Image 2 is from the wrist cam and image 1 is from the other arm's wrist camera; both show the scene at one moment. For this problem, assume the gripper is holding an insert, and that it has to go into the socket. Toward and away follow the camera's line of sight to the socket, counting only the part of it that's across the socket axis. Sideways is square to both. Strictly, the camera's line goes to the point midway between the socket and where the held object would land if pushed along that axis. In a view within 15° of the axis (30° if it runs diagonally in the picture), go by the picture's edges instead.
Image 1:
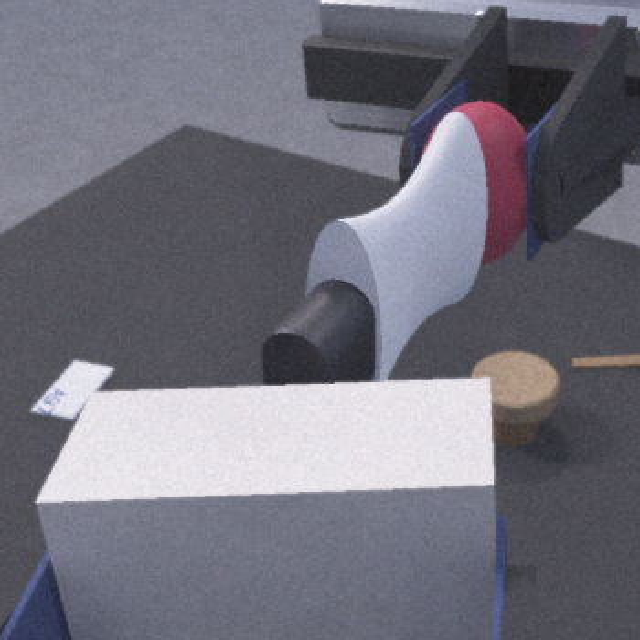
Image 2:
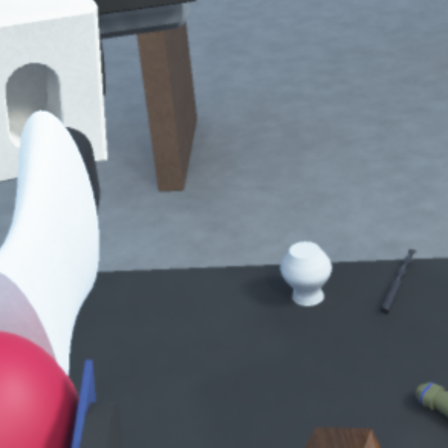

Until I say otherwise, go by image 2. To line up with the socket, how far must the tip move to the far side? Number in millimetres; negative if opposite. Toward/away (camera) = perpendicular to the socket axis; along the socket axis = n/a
-0.1

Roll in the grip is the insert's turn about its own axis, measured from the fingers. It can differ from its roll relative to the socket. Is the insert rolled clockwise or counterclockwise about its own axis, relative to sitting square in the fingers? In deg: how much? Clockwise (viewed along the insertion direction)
Counterclockwise, 5°

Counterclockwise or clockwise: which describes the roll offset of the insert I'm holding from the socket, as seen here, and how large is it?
Counterclockwise, 5°.

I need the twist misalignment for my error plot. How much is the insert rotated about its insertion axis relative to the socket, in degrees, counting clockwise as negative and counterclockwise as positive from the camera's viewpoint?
5°

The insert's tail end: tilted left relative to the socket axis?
Yes
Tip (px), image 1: (295, 388)
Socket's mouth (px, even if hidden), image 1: (263, 529)
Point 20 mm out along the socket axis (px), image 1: (290, 410)
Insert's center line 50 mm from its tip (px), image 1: (453, 211)
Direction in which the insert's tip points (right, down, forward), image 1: [-0.34, 0.43, -0.84]
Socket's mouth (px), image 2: (34, 107)
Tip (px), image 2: (69, 169)
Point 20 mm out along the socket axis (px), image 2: (61, 156)
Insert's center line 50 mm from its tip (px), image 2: (16, 387)
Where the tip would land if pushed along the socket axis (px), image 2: (35, 108)
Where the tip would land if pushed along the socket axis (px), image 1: (262, 530)
